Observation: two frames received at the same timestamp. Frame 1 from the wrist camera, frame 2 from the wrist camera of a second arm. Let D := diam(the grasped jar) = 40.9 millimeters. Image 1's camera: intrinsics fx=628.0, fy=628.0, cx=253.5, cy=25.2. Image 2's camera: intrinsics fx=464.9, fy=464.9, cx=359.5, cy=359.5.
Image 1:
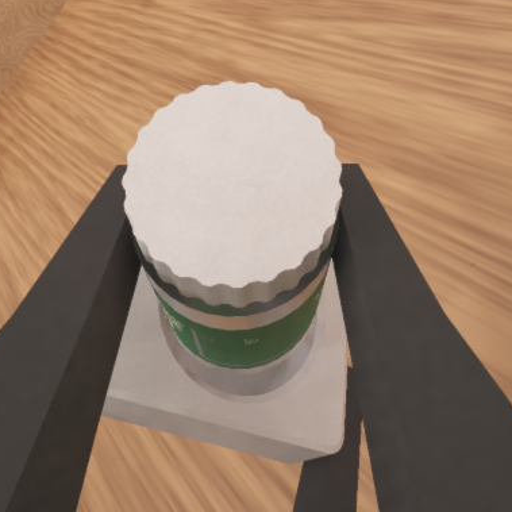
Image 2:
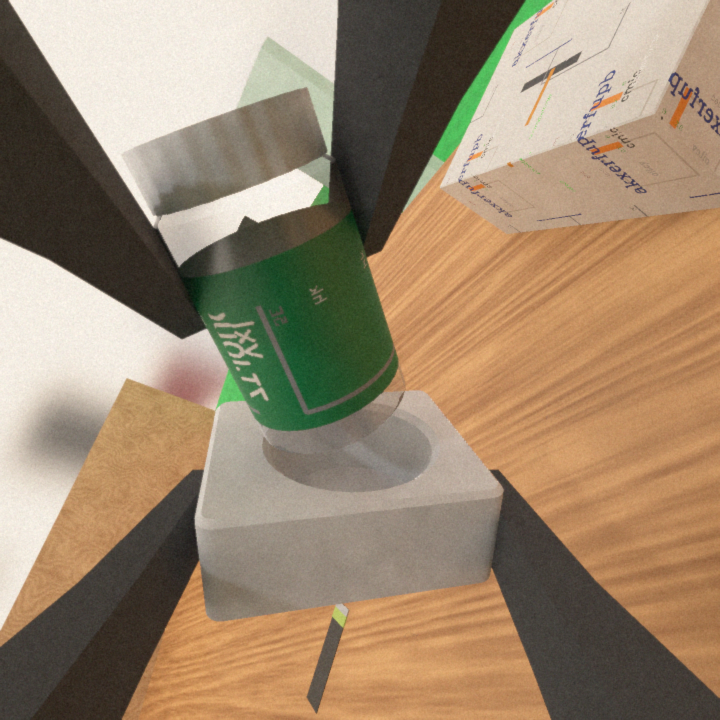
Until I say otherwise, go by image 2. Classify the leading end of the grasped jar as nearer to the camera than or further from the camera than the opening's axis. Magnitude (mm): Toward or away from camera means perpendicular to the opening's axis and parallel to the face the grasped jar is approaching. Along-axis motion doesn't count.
Nearer, 2.4 mm
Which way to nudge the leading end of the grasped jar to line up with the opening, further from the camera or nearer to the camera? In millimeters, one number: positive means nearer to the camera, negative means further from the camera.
-2.4
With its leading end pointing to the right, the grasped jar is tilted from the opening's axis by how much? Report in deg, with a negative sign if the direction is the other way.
19.1
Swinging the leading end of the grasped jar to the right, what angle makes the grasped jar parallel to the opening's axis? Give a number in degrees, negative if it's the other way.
-19.1
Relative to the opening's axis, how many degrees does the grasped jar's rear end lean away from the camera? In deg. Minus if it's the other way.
-9.4
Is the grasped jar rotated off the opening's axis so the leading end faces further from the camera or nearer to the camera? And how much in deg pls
Further, 9.4°
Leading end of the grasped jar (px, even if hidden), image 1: (241,289)
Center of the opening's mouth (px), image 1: (245,301)
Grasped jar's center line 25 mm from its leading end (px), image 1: (239,260)
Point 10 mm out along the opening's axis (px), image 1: (257,290)
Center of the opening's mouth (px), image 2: (351,438)
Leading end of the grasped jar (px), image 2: (335,406)
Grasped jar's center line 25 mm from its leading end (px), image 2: (302,327)
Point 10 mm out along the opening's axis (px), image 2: (352,407)
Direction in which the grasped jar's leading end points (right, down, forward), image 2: [0.30, 0.83, 0.48]
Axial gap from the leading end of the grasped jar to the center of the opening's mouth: 11.5 mm
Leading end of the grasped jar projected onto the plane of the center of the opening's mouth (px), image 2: (334,442)
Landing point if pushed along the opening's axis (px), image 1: (227,302)
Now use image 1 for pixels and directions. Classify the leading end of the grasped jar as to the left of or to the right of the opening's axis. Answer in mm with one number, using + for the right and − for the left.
-5.2
